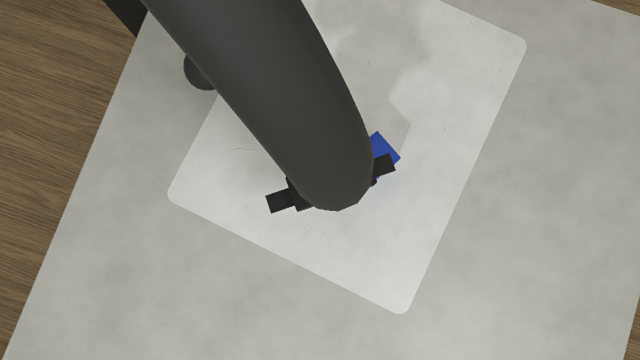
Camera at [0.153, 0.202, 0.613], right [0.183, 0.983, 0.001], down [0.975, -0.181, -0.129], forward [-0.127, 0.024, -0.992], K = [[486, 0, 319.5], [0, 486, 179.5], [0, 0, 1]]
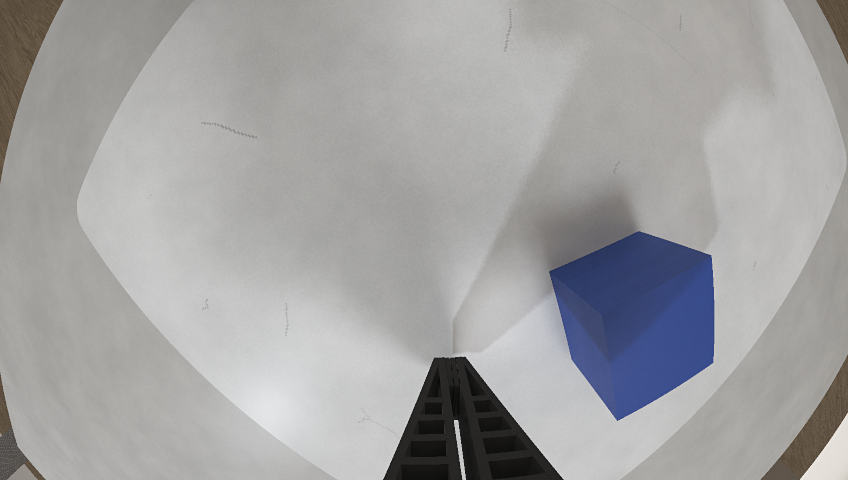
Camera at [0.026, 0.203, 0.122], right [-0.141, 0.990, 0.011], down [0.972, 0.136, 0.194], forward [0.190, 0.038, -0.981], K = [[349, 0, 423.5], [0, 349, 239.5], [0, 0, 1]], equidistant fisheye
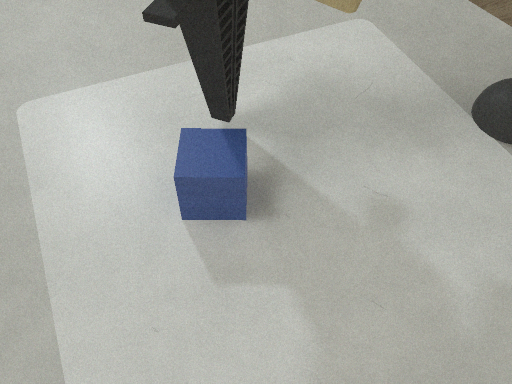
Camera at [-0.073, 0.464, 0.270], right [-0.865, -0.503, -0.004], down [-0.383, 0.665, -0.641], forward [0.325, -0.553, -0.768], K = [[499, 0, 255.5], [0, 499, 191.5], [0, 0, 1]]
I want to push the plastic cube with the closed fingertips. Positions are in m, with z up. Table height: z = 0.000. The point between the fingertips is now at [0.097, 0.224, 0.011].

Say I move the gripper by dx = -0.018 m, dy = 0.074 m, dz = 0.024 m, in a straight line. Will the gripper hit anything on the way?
Yes.

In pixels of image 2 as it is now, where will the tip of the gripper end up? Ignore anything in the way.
[662, 370]

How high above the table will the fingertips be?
0.035 m

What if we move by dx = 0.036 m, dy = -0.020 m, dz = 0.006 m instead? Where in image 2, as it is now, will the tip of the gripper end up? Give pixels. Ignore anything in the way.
[385, 446]
